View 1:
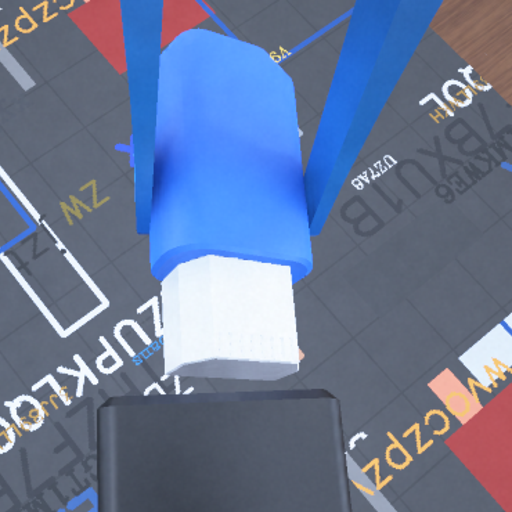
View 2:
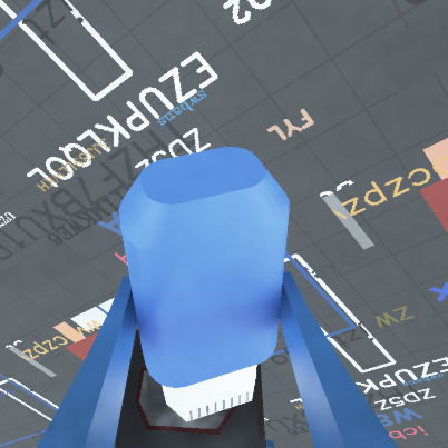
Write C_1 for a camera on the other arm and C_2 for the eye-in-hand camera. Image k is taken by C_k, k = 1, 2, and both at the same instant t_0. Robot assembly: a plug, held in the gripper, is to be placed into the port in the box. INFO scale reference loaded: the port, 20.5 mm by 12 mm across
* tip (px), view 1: (239, 370)
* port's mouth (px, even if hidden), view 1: (204, 407)
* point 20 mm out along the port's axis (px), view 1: (198, 284)
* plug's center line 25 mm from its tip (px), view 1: (229, 223)
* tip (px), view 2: (210, 384)
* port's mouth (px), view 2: (185, 398)
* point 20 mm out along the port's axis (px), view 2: (180, 344)
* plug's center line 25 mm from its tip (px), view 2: (207, 310)
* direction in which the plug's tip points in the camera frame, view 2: [0.06, 0.84, 0.54]
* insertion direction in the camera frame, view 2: [0.06, 0.84, 0.54]
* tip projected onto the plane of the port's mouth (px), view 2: (211, 398)
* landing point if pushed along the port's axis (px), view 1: (242, 406)
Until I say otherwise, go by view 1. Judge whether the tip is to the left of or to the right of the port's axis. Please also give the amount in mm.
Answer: 5.6 mm right
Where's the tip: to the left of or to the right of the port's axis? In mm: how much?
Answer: 5.6 mm right
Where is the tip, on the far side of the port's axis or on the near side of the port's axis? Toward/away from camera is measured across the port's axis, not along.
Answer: far side
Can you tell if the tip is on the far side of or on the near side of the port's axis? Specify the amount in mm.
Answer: 1.0 mm to the far side
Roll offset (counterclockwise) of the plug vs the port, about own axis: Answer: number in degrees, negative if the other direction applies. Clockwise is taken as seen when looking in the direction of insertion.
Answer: 21
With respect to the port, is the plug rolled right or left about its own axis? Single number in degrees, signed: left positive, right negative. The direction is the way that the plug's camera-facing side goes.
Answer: -21
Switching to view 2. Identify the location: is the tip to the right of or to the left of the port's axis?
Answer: right
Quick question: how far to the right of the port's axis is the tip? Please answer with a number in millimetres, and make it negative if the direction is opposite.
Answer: 5.7
